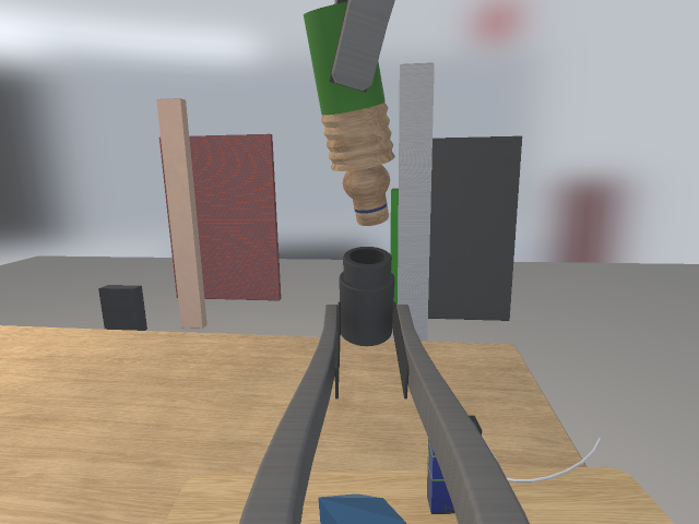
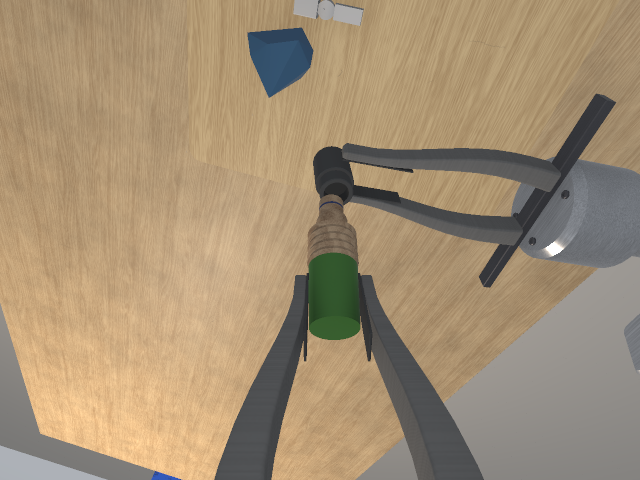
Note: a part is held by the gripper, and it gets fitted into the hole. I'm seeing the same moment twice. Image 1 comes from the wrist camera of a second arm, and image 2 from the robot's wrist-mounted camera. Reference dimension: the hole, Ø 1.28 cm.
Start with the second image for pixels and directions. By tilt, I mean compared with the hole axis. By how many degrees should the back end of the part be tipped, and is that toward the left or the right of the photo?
5°, toward the right.
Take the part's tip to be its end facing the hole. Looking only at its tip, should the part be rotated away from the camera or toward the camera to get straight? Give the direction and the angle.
Away from the camera, 10°
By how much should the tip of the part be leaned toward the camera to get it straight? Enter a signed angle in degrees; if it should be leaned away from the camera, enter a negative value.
-10°
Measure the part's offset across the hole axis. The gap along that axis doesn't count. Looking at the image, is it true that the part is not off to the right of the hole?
Yes
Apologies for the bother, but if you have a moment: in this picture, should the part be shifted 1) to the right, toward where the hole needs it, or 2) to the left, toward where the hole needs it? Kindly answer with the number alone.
1
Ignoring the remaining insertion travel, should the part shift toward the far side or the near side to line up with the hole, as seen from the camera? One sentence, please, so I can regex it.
It should shift toward the far side.
